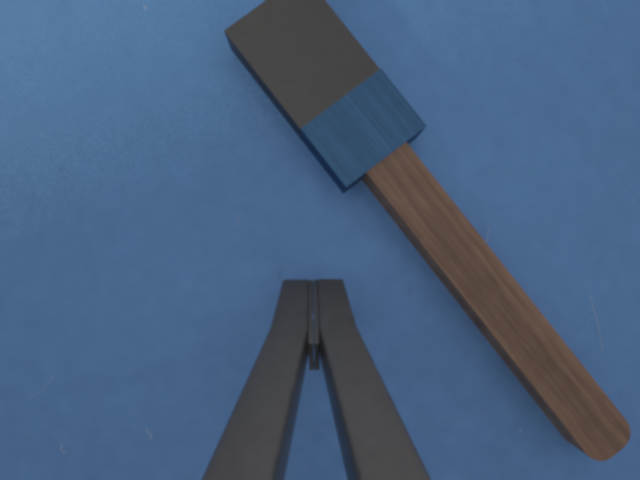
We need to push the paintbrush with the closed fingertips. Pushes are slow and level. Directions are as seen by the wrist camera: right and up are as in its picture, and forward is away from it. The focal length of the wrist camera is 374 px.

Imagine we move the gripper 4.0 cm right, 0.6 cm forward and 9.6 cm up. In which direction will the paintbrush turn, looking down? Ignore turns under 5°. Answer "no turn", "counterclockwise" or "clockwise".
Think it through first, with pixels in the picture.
The push goes from (313, 292) to (421, 30).
In the picture, it goes mostly up.
The center of mass is at (403, 187).
The push's line passes left of the center of mass.
Pushing up, left of the center of mass, turns it clockwise.
Answer: clockwise
